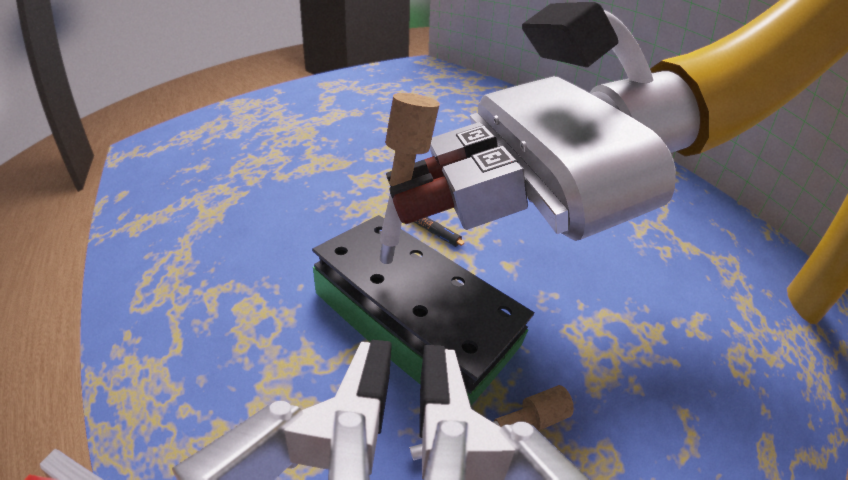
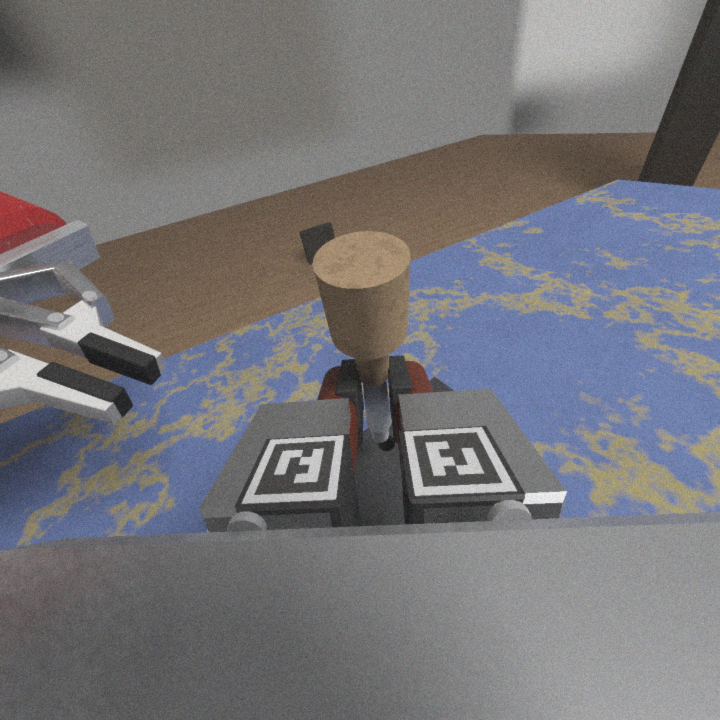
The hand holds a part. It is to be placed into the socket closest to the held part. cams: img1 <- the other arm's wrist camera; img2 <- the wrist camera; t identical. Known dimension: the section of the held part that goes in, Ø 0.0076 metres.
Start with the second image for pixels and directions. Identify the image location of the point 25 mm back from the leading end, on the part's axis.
[377, 407]
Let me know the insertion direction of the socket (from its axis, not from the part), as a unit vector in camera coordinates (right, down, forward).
[0.10, 0.71, 0.70]
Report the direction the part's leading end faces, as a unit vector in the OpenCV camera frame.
[0.10, 0.63, 0.77]
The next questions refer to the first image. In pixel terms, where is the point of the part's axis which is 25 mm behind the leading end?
[392, 223]
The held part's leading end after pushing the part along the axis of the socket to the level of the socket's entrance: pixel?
[385, 281]
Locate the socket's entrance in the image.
[377, 278]
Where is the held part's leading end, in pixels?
[386, 259]
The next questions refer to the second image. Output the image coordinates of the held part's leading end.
[380, 434]
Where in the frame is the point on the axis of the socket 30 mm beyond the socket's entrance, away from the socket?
[383, 408]
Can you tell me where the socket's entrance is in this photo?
[386, 443]
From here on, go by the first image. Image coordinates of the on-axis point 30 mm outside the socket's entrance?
[378, 238]
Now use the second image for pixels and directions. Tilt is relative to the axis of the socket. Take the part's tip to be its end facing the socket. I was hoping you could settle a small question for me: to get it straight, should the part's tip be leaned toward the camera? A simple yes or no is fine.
Yes
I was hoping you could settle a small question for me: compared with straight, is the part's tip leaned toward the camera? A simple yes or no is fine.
No
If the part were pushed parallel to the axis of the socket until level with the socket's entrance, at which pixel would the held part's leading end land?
[382, 451]
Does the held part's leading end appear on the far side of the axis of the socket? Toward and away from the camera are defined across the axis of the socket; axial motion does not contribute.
no
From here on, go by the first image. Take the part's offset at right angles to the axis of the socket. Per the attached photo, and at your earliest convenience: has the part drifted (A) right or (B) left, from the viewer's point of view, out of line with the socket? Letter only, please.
A
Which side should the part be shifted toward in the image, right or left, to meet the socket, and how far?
Left, 5 mm
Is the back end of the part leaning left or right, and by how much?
Right, 5.8°
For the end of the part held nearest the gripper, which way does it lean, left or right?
right
